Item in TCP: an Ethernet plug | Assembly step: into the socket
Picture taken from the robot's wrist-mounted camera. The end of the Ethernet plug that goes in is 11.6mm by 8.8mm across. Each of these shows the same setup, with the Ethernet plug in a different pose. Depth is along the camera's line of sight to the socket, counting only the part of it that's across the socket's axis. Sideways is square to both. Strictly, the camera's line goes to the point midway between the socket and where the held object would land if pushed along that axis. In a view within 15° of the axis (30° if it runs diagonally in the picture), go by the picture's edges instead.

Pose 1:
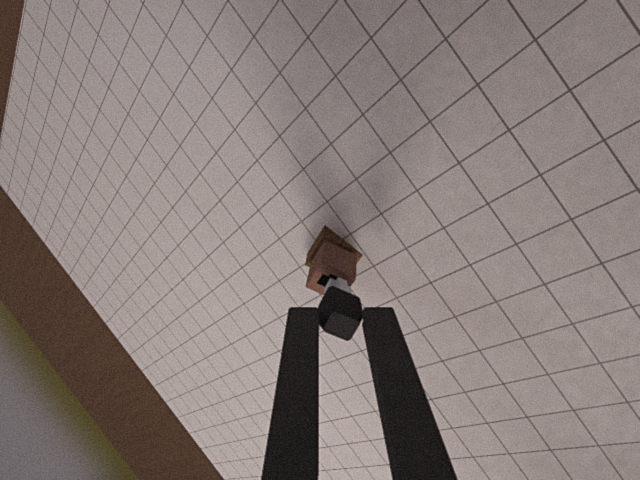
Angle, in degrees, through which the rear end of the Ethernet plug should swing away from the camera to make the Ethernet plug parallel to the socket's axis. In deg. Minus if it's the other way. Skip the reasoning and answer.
+15

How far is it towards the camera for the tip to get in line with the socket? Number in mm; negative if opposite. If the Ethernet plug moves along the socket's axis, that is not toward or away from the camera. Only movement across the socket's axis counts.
+0.5

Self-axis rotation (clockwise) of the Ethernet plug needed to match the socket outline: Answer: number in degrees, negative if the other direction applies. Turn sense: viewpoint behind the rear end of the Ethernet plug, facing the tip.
+1

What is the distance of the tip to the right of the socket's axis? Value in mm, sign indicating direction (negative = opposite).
+4.0
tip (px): [337, 287]
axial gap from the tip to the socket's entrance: 1.6 mm

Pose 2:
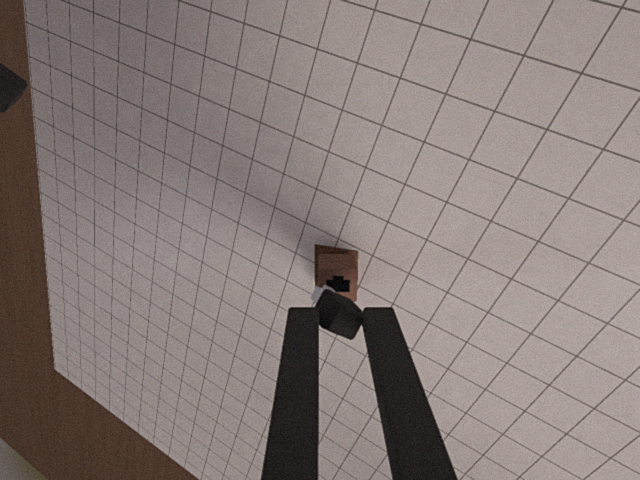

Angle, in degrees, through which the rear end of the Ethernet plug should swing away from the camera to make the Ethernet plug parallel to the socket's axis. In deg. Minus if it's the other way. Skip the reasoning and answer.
+7

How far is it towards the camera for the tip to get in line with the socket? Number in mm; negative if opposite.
+2.3

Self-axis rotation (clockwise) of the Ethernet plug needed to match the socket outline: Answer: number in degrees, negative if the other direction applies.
-30

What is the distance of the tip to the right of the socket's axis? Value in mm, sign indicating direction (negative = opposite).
-8.1
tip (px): [322, 295]
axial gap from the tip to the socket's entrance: 5.1 mm

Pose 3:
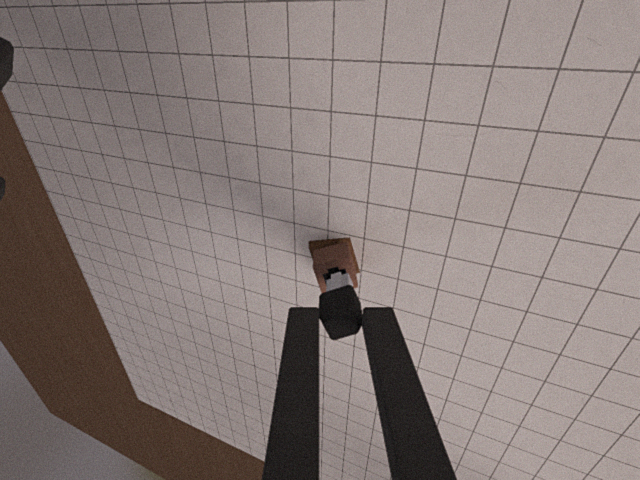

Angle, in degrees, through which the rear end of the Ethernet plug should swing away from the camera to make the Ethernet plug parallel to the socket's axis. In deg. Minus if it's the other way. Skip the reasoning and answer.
-4

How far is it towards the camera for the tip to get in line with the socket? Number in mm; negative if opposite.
-2.0

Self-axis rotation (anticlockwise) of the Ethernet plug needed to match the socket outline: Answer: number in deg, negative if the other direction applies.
-7

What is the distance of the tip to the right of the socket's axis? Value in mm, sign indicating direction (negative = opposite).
+1.9
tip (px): [339, 281]
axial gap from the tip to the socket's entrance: 7.6 mm

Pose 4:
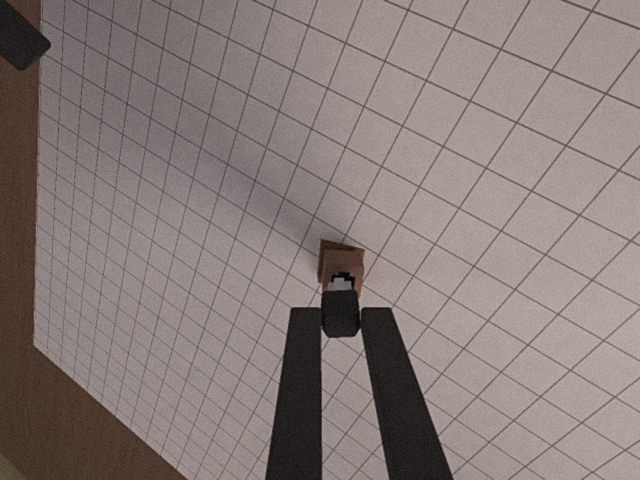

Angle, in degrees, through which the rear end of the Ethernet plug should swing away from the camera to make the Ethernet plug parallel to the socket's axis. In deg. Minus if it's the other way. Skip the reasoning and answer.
+1

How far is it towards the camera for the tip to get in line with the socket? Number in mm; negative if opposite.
+0.8

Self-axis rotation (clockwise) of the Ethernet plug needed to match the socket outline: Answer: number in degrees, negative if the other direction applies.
+10

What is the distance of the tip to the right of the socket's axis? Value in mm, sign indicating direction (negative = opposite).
-2.0
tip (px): [339, 287]
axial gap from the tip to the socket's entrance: 4.0 mm

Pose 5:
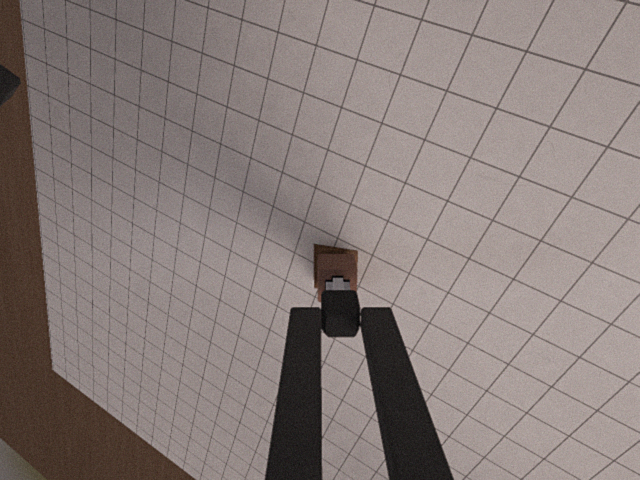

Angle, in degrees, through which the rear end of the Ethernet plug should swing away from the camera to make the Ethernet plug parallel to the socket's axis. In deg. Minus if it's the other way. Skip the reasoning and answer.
0

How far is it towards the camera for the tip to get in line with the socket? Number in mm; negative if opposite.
0.0

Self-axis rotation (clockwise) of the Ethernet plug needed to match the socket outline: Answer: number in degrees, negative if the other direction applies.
0

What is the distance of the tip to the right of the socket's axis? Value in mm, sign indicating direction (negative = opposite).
0.0
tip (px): [337, 287]
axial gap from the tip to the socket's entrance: 1.3 mm

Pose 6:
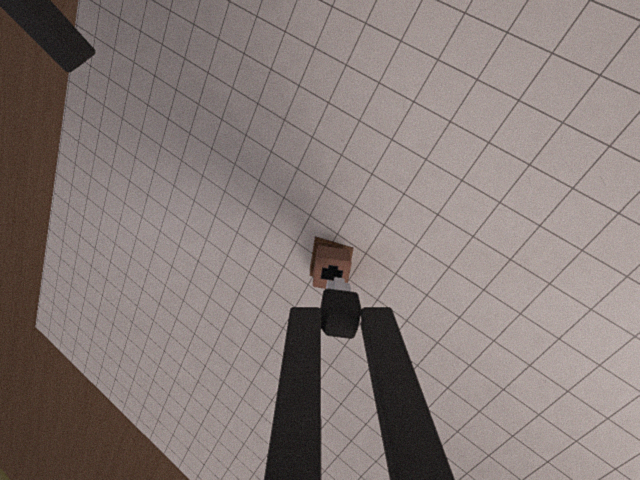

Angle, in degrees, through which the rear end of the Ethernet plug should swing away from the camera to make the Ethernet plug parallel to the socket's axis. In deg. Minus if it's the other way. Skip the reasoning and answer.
-2

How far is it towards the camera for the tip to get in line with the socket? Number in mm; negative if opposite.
-3.7

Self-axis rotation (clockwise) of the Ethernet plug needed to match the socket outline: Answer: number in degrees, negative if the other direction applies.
+1

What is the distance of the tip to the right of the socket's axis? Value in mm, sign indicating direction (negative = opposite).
+2.7
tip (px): [337, 287]
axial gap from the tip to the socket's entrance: 23.6 mm

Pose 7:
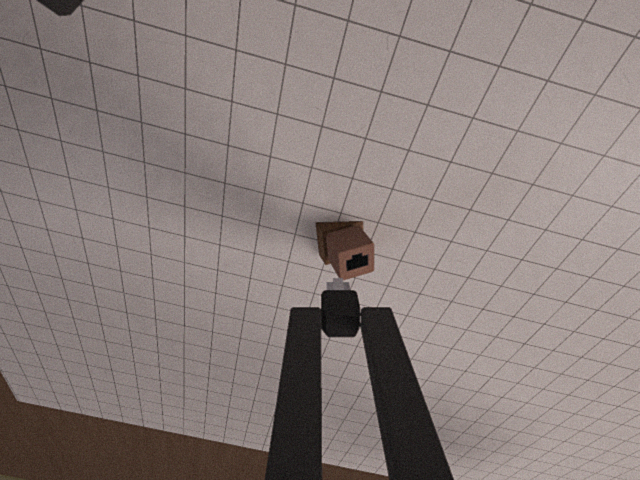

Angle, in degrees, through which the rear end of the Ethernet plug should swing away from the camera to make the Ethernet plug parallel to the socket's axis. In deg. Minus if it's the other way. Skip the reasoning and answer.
+20

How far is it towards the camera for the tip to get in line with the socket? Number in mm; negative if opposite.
+0.5

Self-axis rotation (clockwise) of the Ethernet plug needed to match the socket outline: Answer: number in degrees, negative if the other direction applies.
-8

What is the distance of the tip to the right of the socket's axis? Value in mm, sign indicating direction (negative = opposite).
-15.3
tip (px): [337, 287]
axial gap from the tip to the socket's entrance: 7.1 mm

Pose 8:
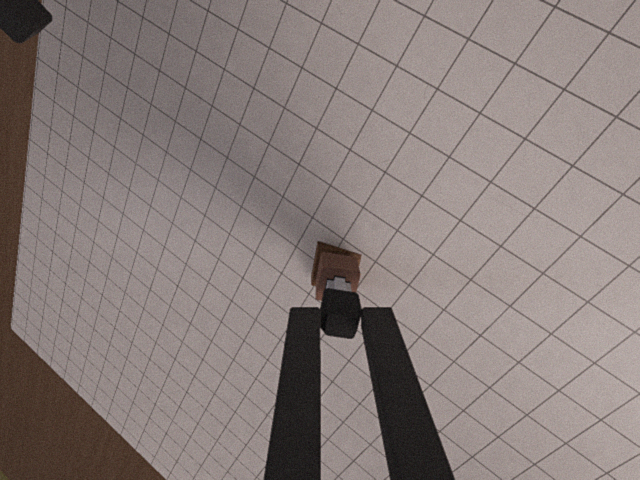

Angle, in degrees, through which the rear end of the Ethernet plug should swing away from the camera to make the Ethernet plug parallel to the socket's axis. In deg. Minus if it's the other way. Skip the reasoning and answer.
0

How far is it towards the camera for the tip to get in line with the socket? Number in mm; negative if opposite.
+0.1

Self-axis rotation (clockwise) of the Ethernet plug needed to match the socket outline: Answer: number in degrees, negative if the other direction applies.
0

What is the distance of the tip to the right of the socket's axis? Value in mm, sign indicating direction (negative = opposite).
0.0
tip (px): [337, 287]
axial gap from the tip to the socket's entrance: 0.2 mm
